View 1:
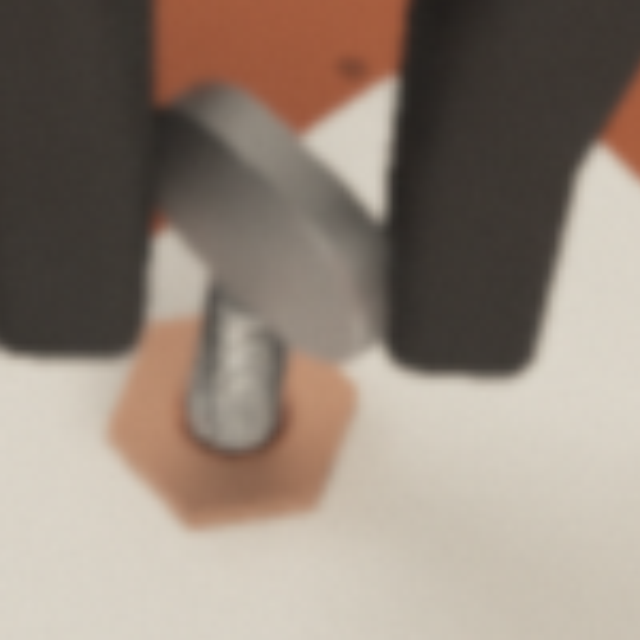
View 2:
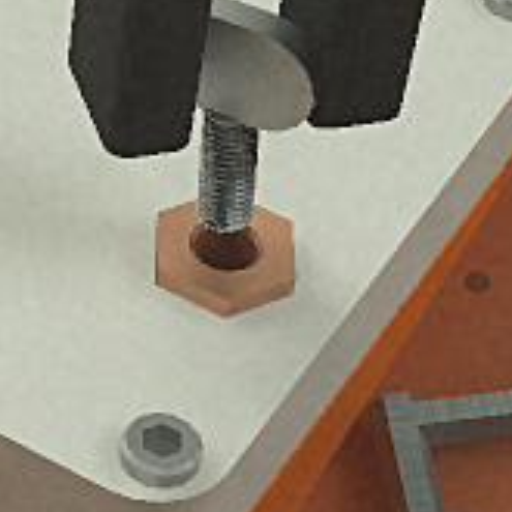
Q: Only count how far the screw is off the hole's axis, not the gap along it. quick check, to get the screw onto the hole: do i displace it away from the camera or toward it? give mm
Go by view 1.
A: away from the camera, 1.5 mm
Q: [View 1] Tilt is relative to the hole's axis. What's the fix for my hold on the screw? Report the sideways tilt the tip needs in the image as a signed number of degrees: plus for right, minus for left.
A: 4.5°
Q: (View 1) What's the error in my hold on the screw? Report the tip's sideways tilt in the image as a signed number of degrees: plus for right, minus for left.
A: -4.5°
